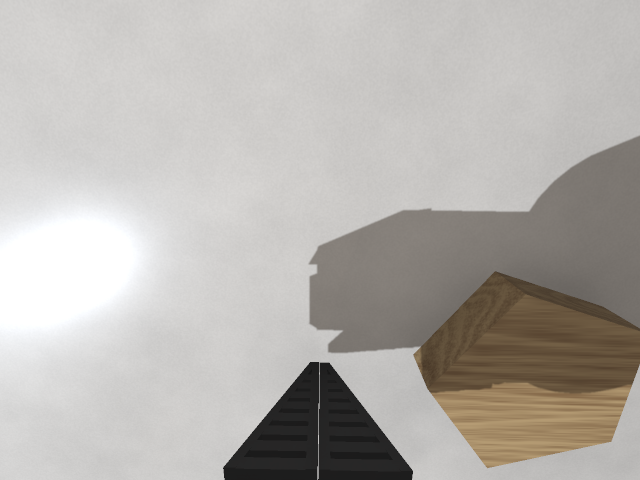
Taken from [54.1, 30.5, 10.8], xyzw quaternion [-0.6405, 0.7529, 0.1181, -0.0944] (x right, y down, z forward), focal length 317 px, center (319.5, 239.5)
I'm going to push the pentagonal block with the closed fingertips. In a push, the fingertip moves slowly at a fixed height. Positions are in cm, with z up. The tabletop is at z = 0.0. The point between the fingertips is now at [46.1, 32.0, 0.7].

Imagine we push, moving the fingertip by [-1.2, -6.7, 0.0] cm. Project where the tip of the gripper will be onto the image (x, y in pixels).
[498, 369]

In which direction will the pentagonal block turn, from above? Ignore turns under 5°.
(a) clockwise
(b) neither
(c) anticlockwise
b
